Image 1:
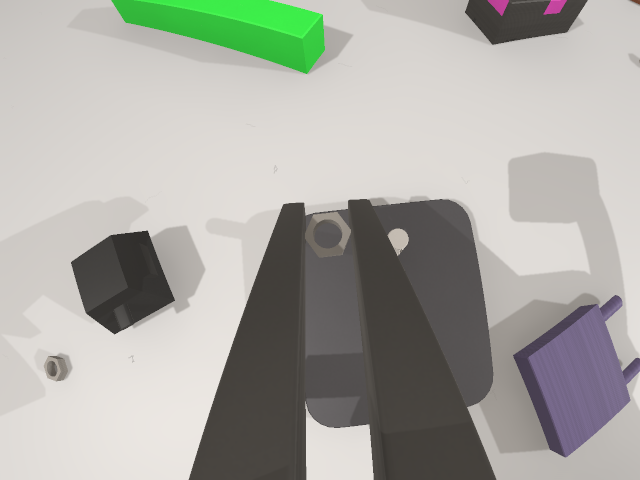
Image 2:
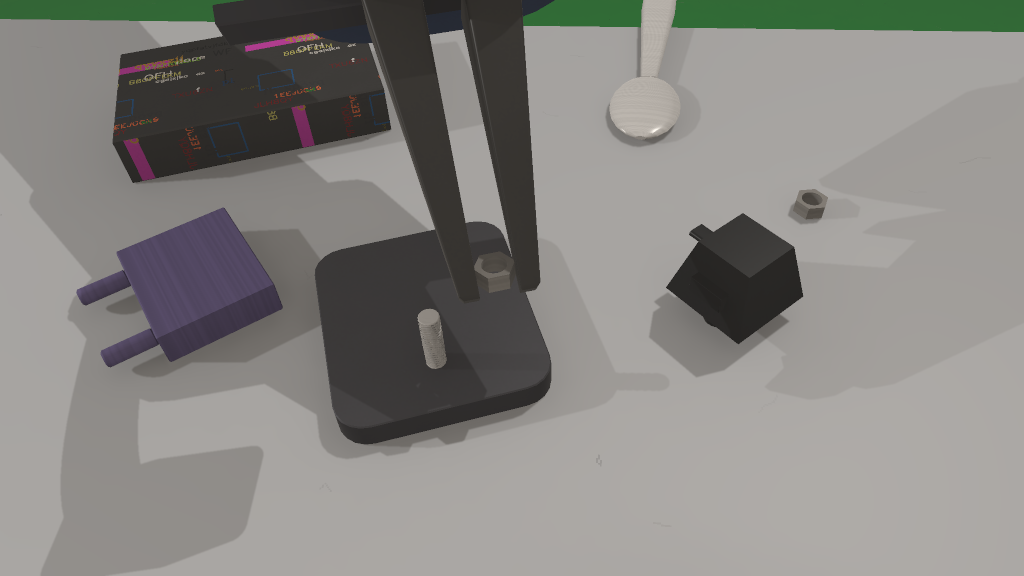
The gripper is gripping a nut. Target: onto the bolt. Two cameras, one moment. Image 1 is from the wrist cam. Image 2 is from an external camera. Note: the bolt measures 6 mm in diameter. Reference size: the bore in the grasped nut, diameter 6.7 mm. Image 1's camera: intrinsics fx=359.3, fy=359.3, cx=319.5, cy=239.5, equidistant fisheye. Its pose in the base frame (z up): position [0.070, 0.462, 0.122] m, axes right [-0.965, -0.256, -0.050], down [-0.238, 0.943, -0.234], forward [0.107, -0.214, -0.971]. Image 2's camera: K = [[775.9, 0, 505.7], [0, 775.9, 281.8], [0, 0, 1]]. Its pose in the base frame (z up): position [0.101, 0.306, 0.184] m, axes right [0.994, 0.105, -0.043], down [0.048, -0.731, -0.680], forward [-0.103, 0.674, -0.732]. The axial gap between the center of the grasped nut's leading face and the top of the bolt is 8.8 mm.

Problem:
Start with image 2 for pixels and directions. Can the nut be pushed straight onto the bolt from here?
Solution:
No. Tilt the nut's top 6.0° closer to the camera, pivoting on its leading end. Move the nut 18.6 mm left and 1.9 mm closer to the camera. Then slide it straight on.
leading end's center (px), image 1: (328, 236)
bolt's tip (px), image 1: (398, 238)
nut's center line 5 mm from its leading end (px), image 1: (327, 233)
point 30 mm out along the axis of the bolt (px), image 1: (423, 201)
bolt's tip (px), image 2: (428, 316)
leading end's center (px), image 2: (495, 279)
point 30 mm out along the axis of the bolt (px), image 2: (413, 234)
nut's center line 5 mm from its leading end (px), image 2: (494, 265)
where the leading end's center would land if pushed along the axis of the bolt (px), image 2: (497, 302)
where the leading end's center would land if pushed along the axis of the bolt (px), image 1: (329, 244)
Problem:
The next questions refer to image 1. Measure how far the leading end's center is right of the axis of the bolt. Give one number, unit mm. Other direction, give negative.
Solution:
-18.6
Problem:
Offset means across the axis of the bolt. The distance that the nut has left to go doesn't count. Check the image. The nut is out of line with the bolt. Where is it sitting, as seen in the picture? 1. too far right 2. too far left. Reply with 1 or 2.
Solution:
2
